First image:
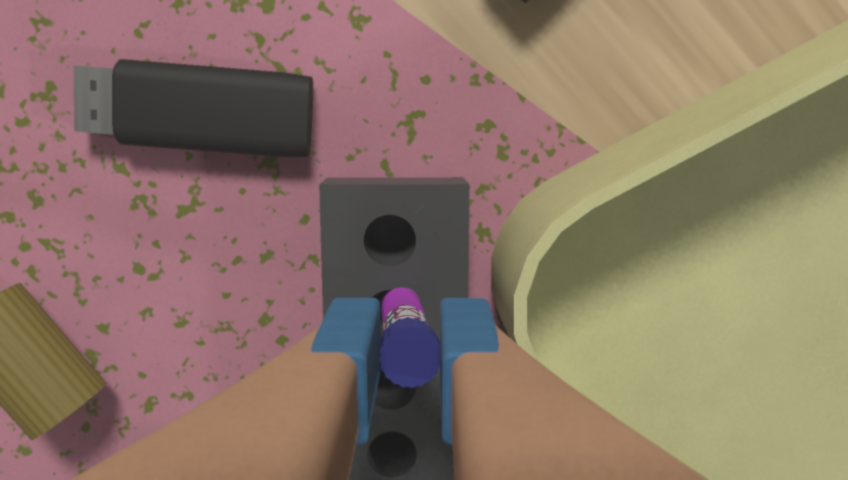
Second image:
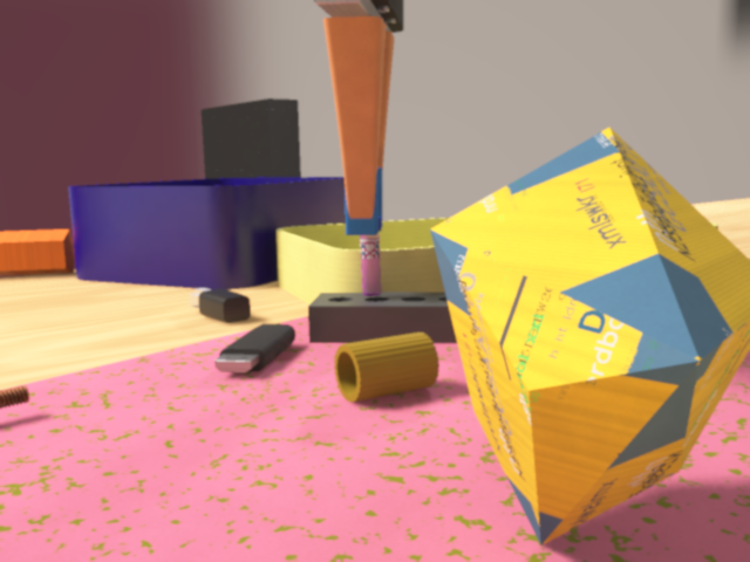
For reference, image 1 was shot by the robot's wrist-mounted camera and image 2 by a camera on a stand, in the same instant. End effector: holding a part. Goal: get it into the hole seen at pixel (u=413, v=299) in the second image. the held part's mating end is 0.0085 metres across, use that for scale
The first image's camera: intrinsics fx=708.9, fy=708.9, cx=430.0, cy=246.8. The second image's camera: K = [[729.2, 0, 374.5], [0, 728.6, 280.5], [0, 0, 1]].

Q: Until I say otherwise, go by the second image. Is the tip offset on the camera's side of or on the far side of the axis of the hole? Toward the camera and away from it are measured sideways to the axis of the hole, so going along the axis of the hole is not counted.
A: Far side
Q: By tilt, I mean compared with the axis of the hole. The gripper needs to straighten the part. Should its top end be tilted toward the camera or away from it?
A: toward
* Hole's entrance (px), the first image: (391, 385)
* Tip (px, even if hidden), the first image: (401, 305)
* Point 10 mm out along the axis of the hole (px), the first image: (390, 404)
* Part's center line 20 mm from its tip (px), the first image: (406, 332)
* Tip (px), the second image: (372, 294)
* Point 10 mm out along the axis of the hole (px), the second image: (413, 277)
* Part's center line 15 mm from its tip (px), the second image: (370, 261)
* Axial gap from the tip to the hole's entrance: 1.6 mm
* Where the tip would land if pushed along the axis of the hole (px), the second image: (372, 298)
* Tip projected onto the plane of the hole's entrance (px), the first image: (401, 303)
